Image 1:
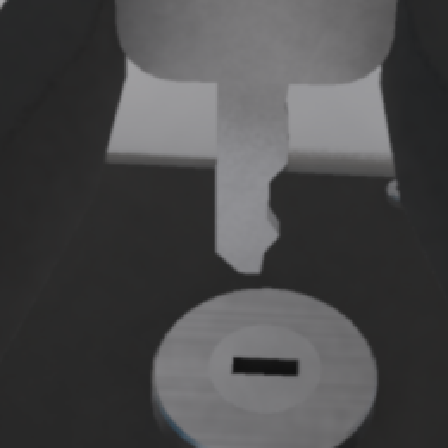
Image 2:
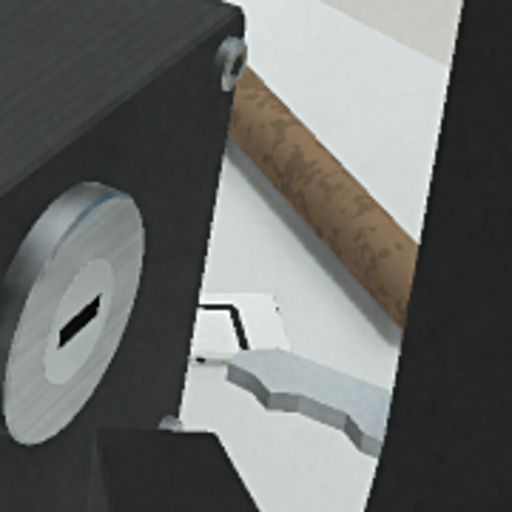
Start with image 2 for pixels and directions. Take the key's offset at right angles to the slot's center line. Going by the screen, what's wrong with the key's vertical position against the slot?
It's high
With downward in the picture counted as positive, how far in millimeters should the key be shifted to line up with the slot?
+1.8 mm
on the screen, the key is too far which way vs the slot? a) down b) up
b
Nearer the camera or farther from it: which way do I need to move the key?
Nearer the camera.
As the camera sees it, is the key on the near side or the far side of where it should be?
the far side
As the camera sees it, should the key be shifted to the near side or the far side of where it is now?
the near side
